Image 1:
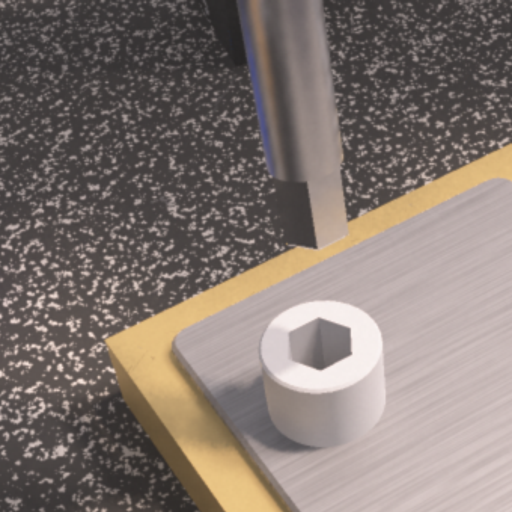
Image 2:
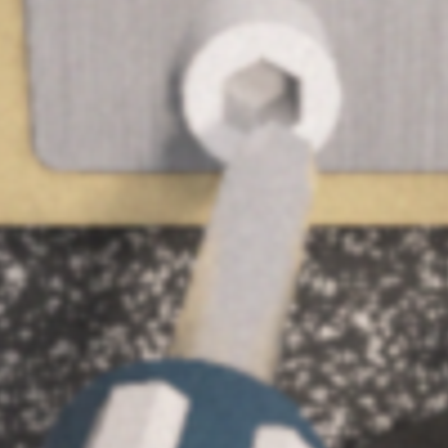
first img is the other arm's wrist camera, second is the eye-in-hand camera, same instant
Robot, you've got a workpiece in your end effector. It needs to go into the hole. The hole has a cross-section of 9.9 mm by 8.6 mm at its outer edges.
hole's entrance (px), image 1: (319, 343)
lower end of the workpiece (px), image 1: (315, 232)
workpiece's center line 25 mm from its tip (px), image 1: (285, 40)
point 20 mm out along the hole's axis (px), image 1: (306, 233)
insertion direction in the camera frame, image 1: [0.08, 0.61, 0.79]
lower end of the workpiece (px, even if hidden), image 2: (275, 162)
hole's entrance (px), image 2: (262, 100)
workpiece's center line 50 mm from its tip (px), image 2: (219, 375)
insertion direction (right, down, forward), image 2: [-0.15, -0.57, 0.81]
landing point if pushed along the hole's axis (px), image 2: (264, 90)
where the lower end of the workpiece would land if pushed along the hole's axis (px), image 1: (328, 340)
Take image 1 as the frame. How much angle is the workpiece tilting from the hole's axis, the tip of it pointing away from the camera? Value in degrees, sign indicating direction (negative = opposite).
-9
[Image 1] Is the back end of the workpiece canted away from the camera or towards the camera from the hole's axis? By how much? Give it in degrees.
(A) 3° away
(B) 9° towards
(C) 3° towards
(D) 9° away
D
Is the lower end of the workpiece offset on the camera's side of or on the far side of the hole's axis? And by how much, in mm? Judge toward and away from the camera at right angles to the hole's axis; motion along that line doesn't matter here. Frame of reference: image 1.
far side, 0.3 mm
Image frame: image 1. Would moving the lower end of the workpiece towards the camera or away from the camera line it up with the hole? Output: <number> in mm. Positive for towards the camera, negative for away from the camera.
0.3
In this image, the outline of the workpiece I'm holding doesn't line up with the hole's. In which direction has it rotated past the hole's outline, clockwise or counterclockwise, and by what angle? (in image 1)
Counterclockwise, 4°.
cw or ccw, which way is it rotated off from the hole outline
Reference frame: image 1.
ccw
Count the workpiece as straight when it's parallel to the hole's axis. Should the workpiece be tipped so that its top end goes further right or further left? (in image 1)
right
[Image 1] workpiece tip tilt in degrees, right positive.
2
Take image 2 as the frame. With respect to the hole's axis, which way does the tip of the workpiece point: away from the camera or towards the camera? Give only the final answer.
away
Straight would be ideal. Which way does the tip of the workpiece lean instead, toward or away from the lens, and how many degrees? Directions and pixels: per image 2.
Away from the lens, 3°
